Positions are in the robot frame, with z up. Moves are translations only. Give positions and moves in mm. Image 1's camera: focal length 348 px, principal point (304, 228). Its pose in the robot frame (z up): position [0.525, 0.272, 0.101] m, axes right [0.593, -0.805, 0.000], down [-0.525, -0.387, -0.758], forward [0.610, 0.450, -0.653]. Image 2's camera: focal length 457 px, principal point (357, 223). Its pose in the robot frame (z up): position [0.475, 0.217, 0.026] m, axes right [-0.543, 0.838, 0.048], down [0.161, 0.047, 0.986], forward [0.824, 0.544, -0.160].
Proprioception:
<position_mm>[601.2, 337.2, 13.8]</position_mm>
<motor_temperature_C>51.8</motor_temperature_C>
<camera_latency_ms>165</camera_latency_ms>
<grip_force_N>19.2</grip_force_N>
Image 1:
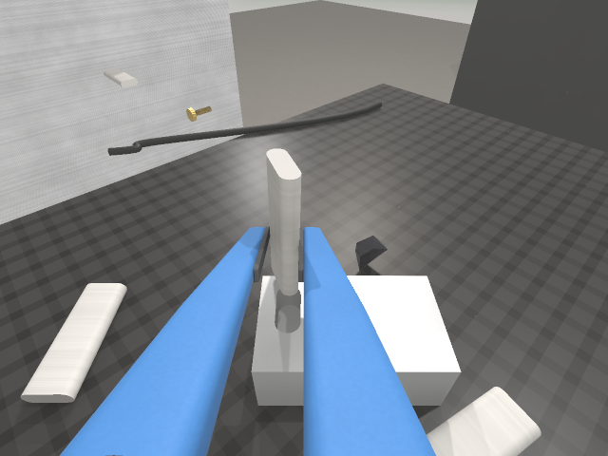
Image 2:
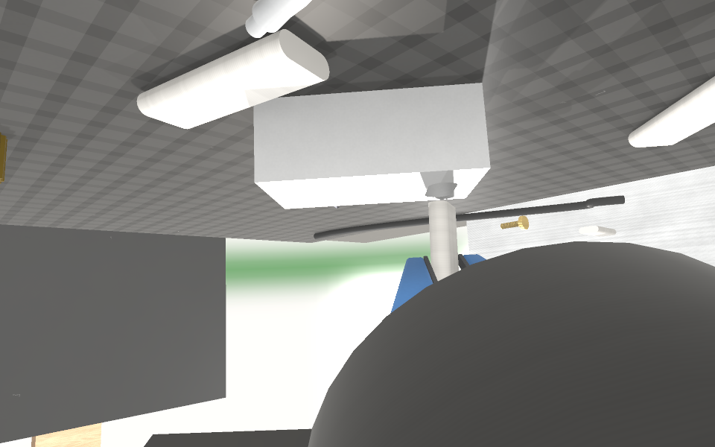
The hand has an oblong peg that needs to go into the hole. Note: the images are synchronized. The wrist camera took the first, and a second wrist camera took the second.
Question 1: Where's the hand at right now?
[601.2, 337.2, 13.8]
